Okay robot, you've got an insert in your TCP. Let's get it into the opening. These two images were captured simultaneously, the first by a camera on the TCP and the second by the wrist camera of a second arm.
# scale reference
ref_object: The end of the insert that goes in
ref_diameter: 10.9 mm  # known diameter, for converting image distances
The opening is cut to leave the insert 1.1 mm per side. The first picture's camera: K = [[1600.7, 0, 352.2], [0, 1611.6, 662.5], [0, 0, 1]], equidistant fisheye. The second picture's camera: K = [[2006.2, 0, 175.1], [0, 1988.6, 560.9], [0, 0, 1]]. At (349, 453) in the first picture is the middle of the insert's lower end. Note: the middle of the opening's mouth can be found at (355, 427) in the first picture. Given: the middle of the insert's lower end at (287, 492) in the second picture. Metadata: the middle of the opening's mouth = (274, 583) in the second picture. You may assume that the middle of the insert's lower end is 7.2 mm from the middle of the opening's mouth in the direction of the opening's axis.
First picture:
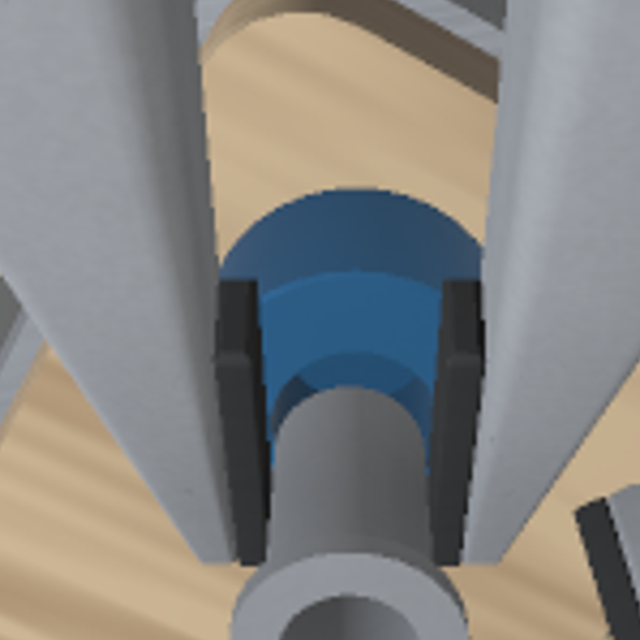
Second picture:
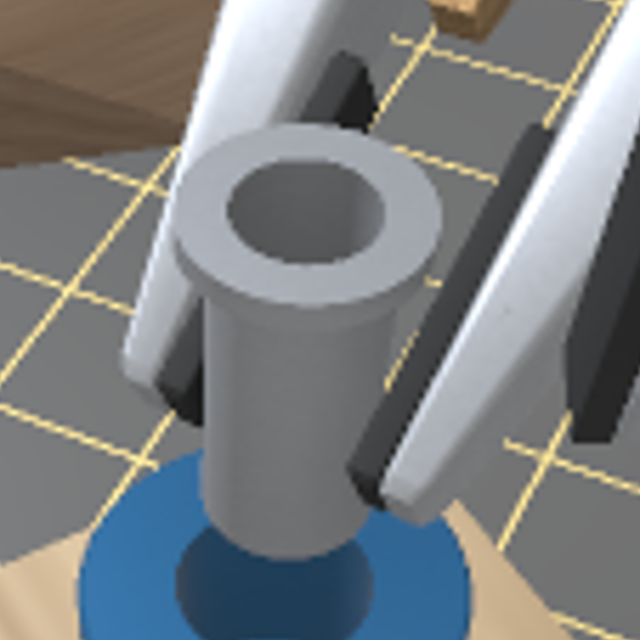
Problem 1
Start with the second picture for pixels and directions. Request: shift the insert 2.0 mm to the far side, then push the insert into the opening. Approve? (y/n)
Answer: No. That move goes the wrong way. Shift the insert 2.0 mm to the near side. Then guide it straight in.
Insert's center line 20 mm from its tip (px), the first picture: (349, 614)
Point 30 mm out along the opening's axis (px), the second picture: (285, 255)
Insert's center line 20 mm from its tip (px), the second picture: (302, 264)
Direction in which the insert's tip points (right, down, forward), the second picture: [0.00, 0.62, 0.79]
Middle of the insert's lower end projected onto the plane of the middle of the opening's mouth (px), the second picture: (284, 560)
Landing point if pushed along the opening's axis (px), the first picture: (350, 404)
